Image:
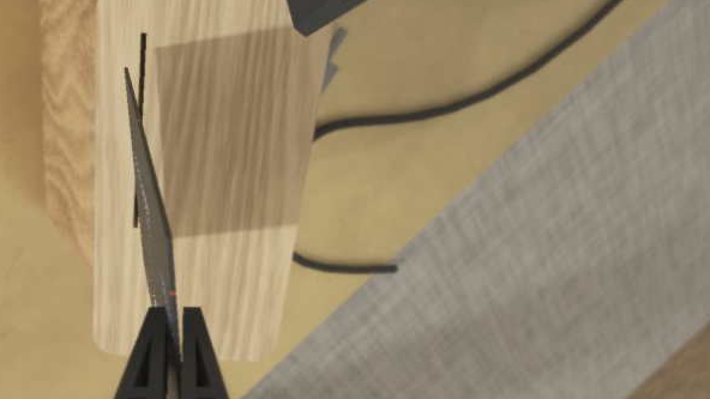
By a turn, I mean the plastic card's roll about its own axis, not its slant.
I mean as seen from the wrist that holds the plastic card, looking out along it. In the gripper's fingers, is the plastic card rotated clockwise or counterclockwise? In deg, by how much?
counterclockwise, 3°

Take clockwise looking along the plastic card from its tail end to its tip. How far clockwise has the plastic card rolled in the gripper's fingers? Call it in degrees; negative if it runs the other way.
-3
